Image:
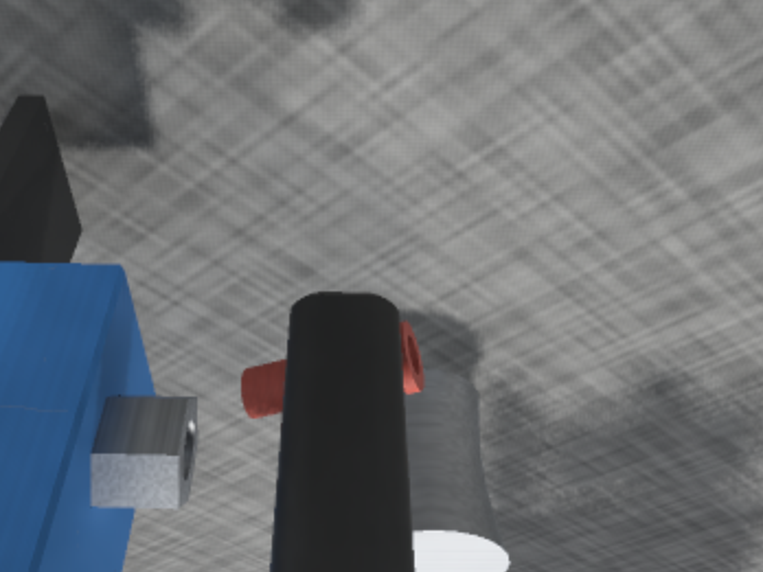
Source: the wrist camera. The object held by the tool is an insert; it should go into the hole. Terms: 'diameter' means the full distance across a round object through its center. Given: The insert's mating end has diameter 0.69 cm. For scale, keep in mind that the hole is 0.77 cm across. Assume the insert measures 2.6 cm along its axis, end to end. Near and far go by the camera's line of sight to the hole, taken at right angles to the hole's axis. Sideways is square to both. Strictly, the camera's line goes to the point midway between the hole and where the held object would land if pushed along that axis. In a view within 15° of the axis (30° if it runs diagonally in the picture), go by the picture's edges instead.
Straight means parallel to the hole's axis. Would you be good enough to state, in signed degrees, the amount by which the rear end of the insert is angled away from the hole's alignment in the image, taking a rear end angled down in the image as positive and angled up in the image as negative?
-11°
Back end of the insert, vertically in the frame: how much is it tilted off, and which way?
11°, up
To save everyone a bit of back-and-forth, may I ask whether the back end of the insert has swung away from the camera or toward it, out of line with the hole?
Toward
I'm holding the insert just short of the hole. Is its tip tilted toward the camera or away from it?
Away from the camera.
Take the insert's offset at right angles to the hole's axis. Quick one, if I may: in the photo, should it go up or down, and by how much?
Down, 7.5 mm
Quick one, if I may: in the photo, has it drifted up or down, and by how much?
Up, 7.5 mm
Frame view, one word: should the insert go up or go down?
down
